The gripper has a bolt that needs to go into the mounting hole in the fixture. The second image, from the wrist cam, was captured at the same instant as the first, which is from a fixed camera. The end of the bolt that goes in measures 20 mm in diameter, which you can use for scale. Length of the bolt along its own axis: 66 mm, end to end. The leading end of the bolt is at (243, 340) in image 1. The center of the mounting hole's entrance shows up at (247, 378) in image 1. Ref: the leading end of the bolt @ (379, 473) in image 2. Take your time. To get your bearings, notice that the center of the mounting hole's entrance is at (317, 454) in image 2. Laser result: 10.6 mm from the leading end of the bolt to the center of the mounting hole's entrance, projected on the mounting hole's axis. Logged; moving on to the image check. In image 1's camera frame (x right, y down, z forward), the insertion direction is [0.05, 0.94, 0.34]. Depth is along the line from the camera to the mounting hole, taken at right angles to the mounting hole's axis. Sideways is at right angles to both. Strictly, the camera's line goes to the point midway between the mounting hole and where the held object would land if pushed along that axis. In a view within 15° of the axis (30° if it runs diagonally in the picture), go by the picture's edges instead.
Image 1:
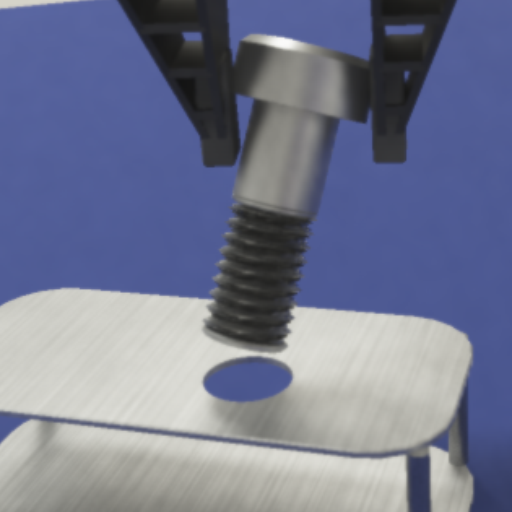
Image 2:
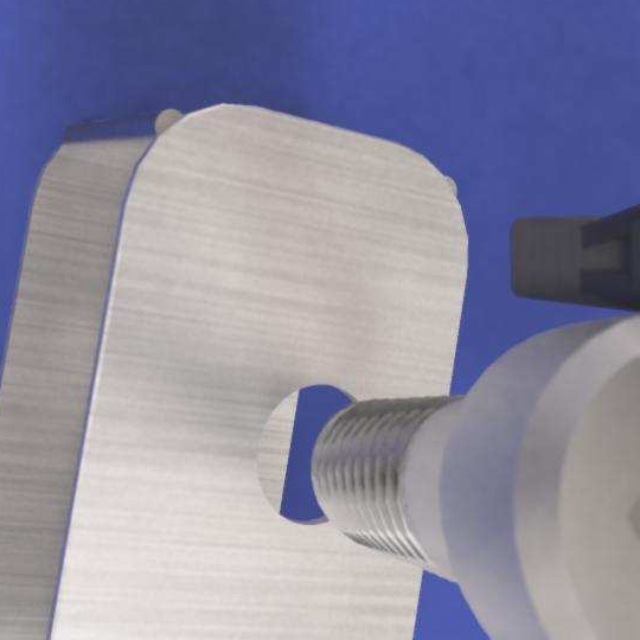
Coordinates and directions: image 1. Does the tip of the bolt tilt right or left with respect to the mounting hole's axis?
Left

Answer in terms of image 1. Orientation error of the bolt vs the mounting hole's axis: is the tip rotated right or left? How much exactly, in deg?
Left, 17.4°

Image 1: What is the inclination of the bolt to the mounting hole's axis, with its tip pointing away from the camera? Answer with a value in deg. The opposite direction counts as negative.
-15.7

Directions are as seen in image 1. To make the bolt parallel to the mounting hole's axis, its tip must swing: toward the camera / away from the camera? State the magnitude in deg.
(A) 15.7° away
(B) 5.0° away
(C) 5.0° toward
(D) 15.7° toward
A

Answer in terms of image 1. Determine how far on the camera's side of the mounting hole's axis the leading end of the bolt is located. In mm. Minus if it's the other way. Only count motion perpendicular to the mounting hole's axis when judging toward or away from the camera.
2

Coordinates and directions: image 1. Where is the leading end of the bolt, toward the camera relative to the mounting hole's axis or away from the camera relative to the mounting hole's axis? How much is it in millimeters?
Toward, 2 mm

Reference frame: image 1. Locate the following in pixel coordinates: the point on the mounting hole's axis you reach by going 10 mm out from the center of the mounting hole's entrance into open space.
(244, 338)

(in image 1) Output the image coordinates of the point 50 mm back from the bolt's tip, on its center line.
(294, 119)

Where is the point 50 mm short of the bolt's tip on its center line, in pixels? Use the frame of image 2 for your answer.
(611, 511)

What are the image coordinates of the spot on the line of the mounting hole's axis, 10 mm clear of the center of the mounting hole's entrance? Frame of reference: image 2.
(363, 475)

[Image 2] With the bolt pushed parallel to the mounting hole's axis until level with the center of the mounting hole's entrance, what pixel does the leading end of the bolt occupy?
(329, 451)

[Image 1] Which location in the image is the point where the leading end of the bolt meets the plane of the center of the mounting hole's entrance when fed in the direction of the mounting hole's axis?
(247, 383)

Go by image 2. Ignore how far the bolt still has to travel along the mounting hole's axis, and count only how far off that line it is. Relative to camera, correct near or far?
Near
